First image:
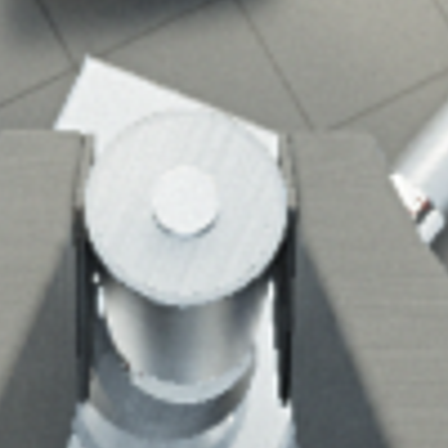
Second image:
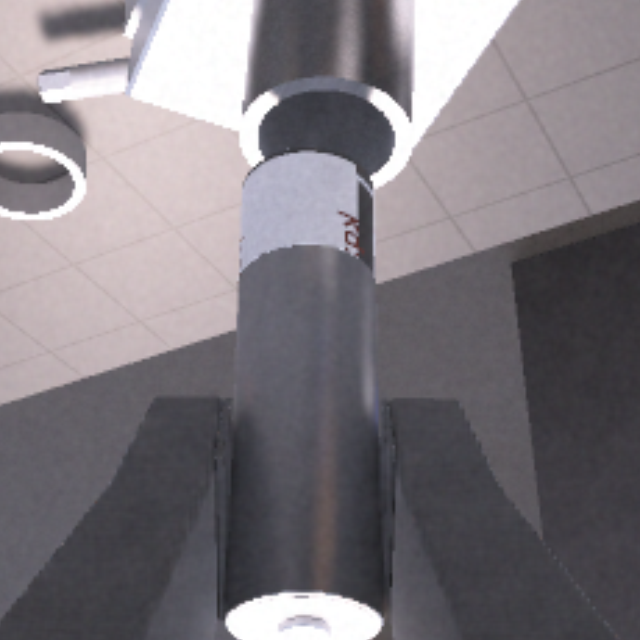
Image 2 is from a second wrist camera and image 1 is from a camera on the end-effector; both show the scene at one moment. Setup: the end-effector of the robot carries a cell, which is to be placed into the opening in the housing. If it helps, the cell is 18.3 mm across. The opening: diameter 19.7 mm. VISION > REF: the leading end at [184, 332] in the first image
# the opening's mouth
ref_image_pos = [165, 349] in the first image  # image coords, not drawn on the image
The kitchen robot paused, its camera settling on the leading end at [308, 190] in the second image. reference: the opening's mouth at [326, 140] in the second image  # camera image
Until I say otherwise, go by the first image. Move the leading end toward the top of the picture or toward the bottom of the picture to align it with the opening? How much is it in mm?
0.6 mm down
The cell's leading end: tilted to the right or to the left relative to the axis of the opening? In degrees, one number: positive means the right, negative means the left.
+2
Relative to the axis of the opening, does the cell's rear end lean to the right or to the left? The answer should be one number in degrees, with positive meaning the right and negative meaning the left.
-2
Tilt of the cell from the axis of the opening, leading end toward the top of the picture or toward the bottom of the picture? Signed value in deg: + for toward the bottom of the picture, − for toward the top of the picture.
0
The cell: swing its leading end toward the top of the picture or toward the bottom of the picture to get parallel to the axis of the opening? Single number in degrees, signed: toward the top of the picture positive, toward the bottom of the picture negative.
0
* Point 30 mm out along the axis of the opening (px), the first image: [173, 305]
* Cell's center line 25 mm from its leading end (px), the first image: [184, 293]
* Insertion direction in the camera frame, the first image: [-0.02, 0.24, 0.97]
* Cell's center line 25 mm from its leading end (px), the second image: [306, 340]
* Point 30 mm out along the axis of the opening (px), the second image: [316, 314]
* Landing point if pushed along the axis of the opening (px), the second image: [311, 143]
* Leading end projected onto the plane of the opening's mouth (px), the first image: [181, 344]
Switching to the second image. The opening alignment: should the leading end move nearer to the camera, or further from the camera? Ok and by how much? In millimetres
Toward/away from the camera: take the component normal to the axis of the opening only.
0.7 mm nearer
